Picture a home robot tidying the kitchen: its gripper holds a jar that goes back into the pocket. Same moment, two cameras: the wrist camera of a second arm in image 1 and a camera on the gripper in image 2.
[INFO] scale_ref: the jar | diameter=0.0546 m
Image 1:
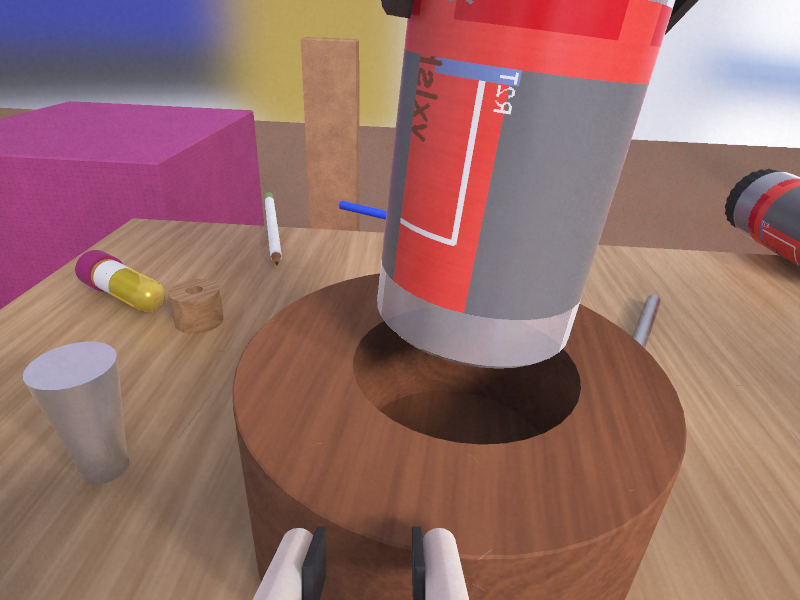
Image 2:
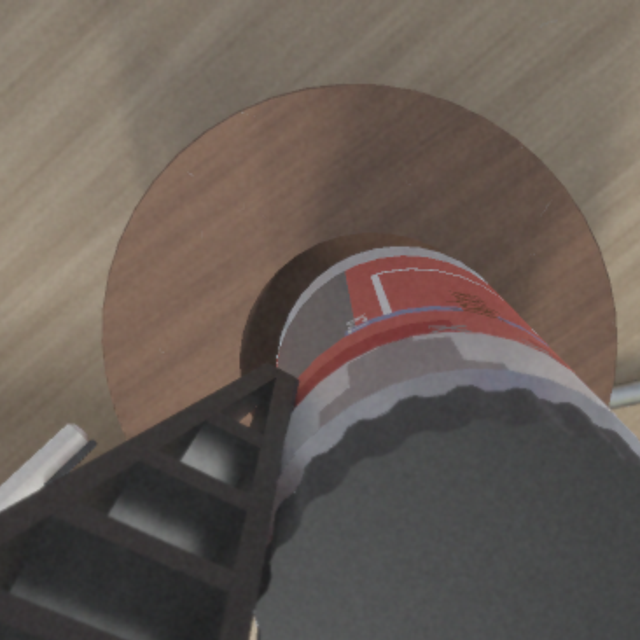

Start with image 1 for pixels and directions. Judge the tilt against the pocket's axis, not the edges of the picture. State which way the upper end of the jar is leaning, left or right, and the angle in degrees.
Right, 4.2 degrees

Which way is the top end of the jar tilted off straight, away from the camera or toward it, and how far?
Away from the camera, 2.1 degrees

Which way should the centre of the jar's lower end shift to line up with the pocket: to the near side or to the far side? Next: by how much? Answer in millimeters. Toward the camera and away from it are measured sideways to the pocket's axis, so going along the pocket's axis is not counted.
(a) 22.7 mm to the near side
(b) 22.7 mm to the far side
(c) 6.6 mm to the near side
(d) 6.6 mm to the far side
c

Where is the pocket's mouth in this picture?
[464, 362]

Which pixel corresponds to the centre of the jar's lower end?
[470, 316]

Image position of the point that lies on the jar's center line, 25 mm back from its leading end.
[487, 235]

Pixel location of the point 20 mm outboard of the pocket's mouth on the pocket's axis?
[472, 302]

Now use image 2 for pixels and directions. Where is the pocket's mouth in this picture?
[376, 370]

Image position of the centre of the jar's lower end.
[400, 367]

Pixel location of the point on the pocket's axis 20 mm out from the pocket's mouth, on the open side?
[375, 391]

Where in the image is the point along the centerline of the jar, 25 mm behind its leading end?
[411, 400]

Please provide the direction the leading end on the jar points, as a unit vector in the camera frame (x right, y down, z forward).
[-0.16, -0.37, 0.92]

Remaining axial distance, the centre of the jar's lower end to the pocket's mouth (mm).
11.7 mm

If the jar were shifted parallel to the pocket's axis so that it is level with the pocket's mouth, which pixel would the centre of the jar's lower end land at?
[399, 355]

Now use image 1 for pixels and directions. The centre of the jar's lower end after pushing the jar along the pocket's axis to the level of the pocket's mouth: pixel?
[466, 350]

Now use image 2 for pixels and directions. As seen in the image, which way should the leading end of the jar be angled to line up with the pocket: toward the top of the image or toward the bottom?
bottom

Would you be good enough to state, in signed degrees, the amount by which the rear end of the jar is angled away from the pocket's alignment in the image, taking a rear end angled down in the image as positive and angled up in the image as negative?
+2.5°
